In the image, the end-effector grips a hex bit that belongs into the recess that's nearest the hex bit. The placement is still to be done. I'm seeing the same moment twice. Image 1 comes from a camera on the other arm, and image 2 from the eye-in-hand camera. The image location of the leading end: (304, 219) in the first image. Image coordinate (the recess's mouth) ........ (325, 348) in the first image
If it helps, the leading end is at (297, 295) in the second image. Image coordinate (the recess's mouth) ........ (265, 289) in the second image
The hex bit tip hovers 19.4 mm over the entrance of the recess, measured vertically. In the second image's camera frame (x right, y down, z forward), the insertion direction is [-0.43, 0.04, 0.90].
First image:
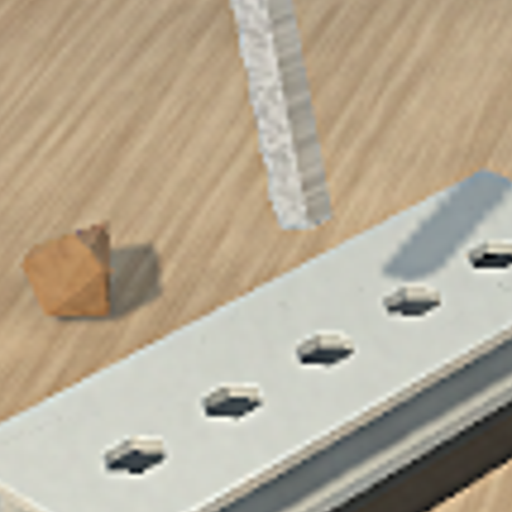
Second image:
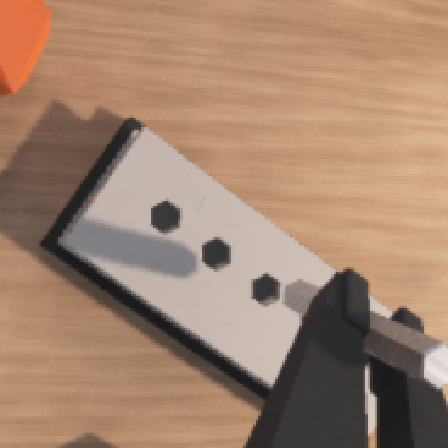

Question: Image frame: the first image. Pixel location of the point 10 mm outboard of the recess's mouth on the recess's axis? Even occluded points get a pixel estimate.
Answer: (316, 281)
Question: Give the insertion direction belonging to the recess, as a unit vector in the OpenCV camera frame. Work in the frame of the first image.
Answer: [0.03, 0.84, 0.54]
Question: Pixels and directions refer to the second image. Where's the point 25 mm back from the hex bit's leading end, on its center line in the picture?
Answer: (332, 313)
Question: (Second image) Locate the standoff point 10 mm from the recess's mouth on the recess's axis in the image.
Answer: (280, 291)
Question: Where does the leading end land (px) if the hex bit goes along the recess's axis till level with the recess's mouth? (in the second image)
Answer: (268, 291)
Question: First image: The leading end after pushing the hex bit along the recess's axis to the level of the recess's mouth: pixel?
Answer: (321, 350)
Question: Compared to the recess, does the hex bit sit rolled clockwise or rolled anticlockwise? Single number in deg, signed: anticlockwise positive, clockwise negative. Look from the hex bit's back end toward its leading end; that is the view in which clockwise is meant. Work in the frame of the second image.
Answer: 0
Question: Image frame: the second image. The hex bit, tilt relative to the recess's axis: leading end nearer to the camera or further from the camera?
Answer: further
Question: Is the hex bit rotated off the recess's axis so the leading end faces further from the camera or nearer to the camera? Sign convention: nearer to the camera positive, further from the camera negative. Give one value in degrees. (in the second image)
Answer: -4
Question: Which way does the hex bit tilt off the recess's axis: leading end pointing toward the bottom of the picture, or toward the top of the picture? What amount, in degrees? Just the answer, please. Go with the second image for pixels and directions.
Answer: 6° up
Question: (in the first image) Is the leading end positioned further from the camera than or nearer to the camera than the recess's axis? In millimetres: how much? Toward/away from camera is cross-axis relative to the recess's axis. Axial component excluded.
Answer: 0.4 mm nearer
